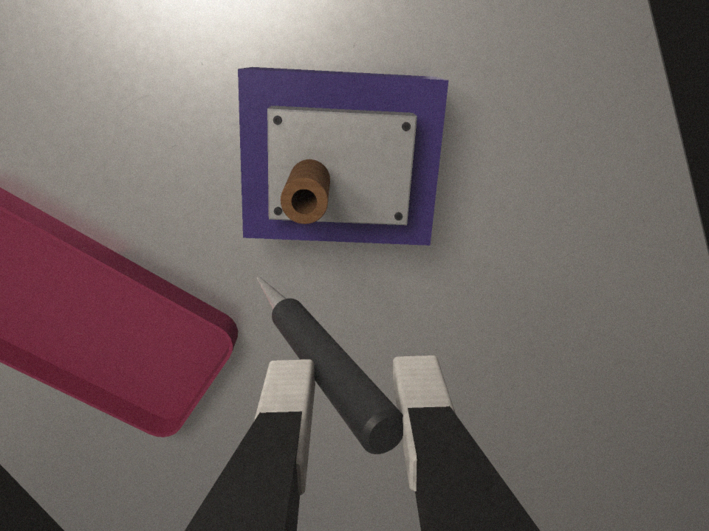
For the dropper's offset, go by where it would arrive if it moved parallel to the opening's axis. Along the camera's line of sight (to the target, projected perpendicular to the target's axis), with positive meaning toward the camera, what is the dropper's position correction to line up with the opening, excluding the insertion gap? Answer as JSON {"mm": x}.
{"mm": 5.8}
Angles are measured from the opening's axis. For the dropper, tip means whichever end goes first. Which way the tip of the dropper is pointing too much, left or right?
It points too much to the left.
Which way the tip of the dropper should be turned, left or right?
It should be turned to the right.
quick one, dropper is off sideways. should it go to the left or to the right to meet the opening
to the right
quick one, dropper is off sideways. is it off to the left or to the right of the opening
to the left
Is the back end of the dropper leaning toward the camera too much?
Yes
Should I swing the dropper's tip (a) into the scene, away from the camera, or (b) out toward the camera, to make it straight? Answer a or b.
b
